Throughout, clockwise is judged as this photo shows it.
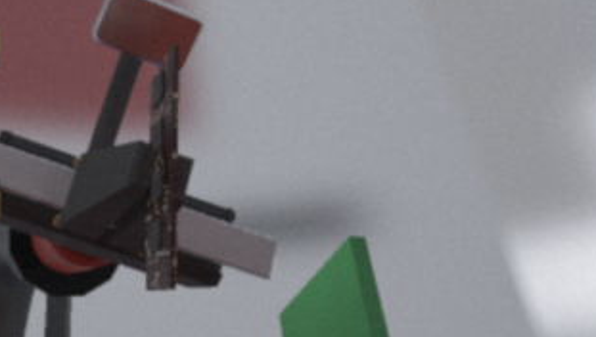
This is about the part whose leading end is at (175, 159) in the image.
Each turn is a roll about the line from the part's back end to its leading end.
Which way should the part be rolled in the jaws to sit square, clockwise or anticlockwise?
Clockwise
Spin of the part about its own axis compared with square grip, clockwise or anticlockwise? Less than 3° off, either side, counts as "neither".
Anticlockwise
